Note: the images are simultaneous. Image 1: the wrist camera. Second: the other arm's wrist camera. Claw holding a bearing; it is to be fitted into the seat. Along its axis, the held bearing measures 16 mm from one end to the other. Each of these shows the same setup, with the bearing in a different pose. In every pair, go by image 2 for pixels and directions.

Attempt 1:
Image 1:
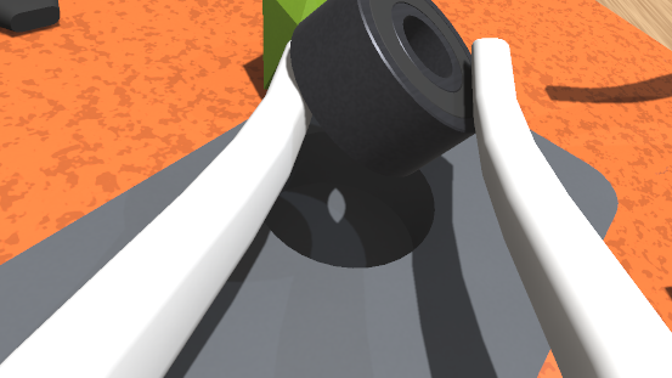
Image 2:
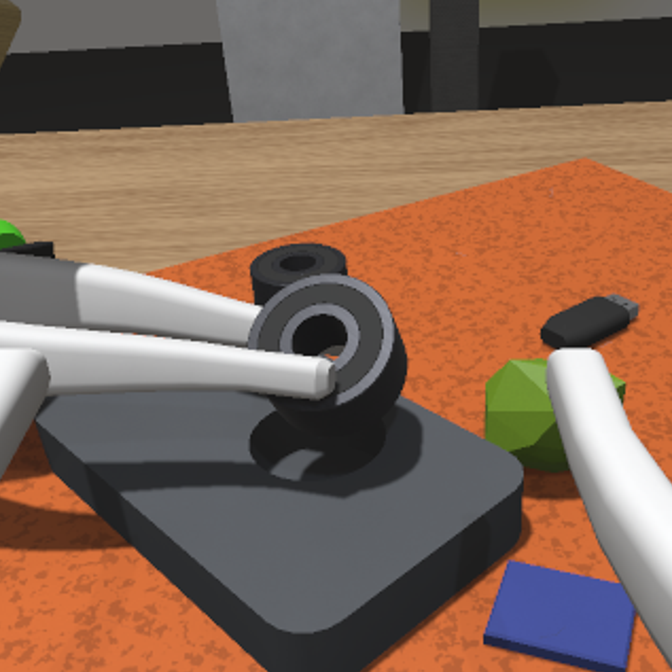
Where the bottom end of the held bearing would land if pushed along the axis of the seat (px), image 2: (343, 435)
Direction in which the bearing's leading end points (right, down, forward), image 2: [0.21, 0.40, 0.89]

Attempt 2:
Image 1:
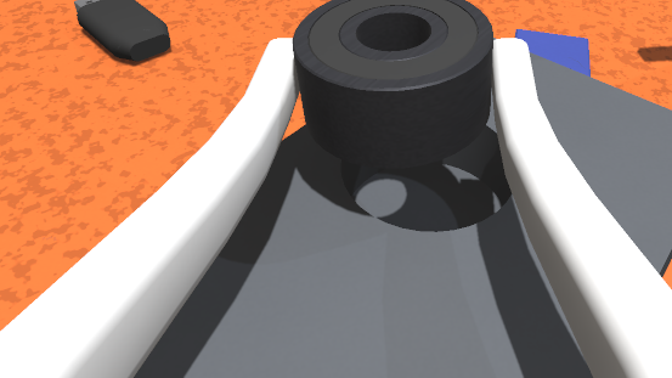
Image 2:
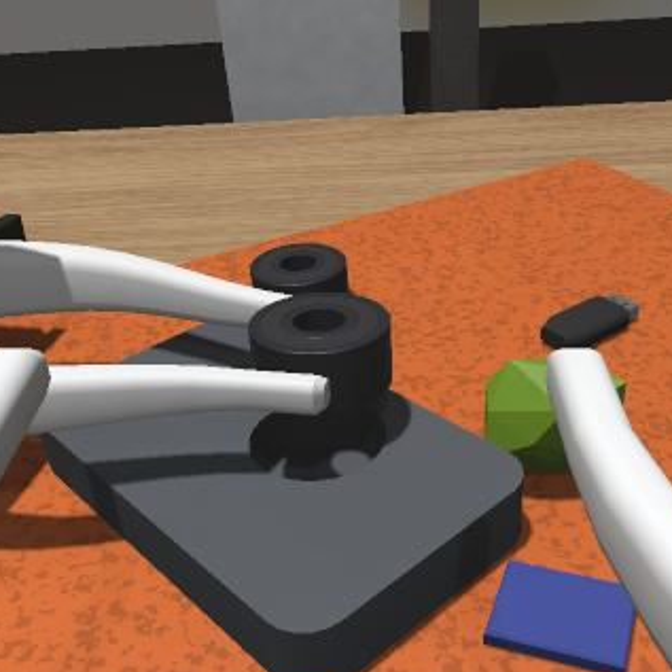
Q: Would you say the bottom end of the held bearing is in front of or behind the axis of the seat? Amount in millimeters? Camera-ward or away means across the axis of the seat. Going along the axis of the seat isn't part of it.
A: Behind, 5.8 mm
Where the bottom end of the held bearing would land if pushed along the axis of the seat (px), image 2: (328, 422)
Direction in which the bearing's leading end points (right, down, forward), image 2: [0.04, 0.87, 0.50]
